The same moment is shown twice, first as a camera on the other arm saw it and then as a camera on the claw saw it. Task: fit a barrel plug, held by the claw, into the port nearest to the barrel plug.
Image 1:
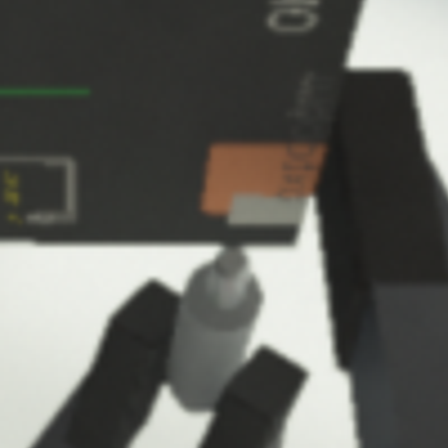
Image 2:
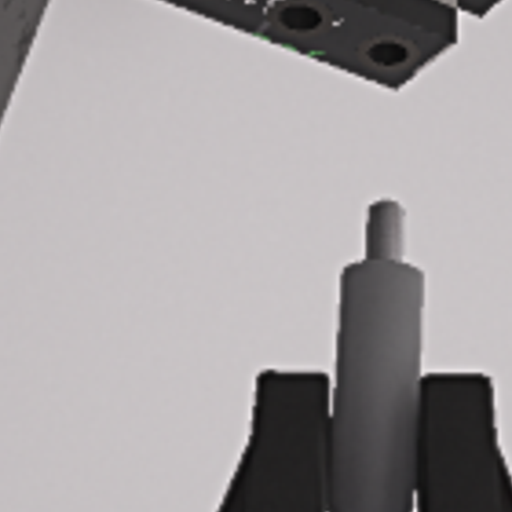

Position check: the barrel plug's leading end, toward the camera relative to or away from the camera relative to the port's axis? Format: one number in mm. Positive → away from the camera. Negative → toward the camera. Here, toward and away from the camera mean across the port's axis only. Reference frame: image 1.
3.1
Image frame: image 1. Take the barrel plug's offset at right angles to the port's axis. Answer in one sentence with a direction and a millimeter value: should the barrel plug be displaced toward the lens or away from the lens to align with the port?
It should be displaced 3.1 mm toward the lens.
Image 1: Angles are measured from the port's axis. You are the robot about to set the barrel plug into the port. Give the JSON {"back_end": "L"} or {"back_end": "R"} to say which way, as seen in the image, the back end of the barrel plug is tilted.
{"back_end": "L"}
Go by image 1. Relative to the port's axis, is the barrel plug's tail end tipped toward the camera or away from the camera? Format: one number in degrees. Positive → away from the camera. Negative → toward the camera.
0.3
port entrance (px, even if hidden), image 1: (236, 193)
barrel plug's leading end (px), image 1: (233, 260)
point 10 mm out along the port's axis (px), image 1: (228, 232)
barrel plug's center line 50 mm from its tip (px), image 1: (196, 393)
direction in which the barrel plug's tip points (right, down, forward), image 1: [0.03, -0.54, -0.84]
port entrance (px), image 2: (388, 53)
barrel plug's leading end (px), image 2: (386, 205)
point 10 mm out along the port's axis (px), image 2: (387, 113)
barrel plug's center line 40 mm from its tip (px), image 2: (372, 476)
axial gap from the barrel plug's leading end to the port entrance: 23.1 mm
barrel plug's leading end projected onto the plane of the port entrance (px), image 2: (388, 66)
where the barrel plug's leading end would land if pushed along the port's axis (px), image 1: (250, 174)
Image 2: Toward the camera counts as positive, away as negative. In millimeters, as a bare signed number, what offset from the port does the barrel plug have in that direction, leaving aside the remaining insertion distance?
-3.4
